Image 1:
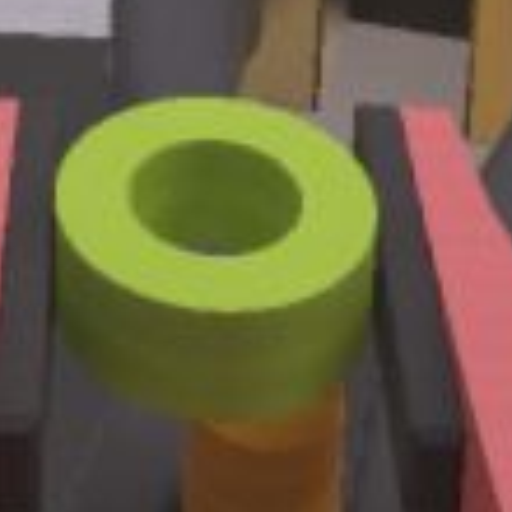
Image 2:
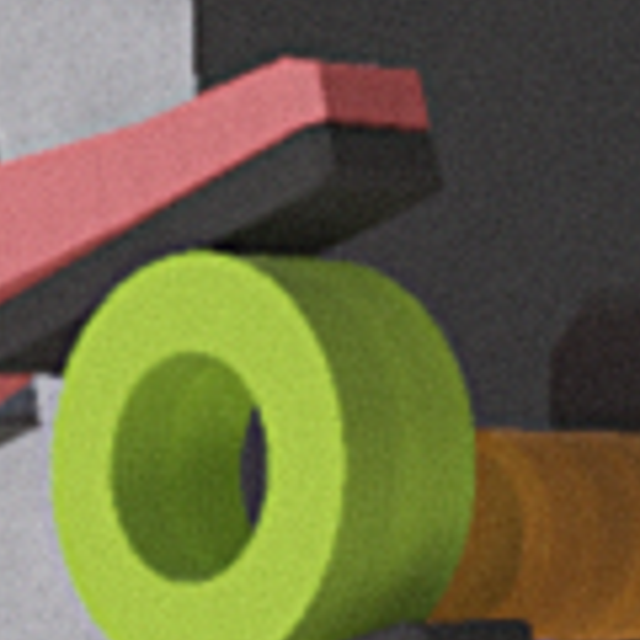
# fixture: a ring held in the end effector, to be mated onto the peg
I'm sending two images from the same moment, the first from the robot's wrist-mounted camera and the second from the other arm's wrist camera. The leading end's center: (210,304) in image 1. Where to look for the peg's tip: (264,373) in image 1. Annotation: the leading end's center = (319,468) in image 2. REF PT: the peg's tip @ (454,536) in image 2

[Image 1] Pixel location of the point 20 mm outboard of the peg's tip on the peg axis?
(273,40)
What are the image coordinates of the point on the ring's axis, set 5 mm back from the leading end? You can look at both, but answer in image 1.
(213,219)
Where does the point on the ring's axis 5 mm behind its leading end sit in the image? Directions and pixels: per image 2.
(217,468)
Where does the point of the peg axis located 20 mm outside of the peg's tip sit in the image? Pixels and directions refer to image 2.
(18,533)
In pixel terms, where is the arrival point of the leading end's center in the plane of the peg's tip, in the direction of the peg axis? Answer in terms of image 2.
(424,470)
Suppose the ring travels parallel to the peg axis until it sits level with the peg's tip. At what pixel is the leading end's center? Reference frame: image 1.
(209,385)
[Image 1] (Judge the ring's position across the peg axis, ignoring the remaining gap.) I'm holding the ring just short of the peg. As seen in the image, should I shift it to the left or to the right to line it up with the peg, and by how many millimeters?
To the right, 3 mm
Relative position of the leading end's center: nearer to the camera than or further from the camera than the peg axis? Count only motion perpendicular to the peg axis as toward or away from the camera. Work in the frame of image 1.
nearer
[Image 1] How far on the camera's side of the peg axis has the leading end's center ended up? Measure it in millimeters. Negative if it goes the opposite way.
+1
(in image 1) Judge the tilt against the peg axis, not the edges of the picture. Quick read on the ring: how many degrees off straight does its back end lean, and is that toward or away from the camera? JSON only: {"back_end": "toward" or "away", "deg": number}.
{"back_end": "away", "deg": 2}
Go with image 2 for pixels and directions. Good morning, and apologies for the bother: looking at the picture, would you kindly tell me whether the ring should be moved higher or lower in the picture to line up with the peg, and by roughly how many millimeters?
Lower, by 2 mm
